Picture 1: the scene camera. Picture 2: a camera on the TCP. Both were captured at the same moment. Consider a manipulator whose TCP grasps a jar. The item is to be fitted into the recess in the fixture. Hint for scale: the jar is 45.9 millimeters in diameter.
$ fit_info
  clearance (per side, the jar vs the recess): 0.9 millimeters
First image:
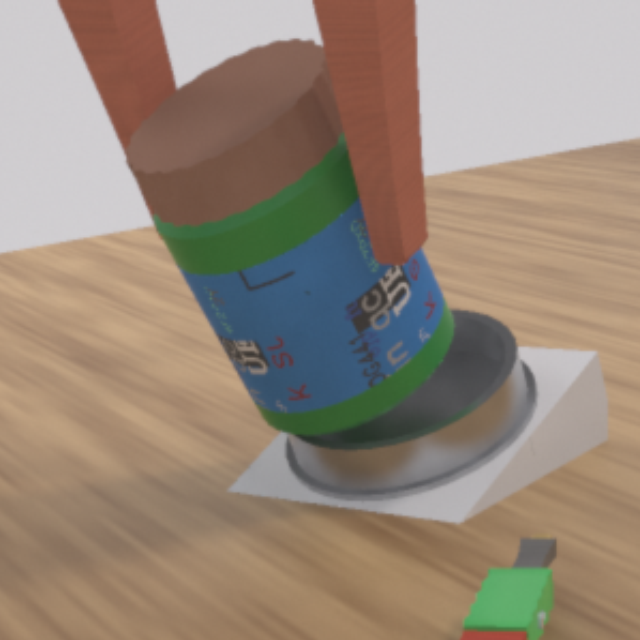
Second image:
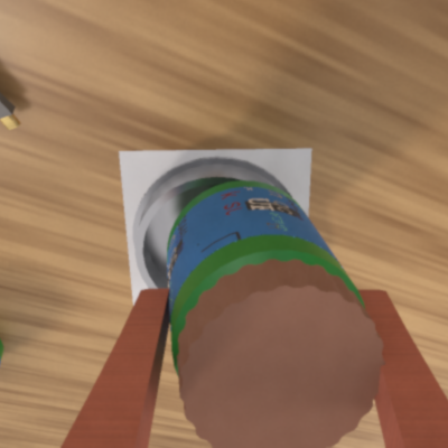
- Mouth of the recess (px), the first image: (396, 377)
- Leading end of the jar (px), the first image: (358, 371)
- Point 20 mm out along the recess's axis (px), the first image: (372, 296)
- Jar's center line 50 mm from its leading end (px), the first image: (258, 174)
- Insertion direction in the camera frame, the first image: [0.32, 0.70, 0.63]
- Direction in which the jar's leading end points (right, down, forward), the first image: [0.45, 0.65, 0.61]
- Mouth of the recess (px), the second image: (218, 252)
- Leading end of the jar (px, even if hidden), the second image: (240, 248)
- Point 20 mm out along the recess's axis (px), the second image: (218, 287)
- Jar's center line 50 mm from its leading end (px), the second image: (270, 337)
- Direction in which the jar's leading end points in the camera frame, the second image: [-0.17, -0.30, 0.94]
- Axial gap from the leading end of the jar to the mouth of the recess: 3 mm
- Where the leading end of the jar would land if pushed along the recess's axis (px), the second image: (240, 242)
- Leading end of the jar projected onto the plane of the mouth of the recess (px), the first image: (362, 383)
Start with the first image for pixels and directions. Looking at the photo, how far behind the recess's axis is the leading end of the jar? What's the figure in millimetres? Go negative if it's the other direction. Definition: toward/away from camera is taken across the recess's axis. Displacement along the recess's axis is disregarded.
+2
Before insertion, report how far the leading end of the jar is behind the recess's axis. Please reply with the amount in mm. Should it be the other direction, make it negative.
+2
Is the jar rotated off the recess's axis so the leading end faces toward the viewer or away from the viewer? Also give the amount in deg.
Away, 0.4°
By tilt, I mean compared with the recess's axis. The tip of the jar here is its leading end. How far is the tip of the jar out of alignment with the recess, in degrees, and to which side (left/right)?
8.3 degrees, right
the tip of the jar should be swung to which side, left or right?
left
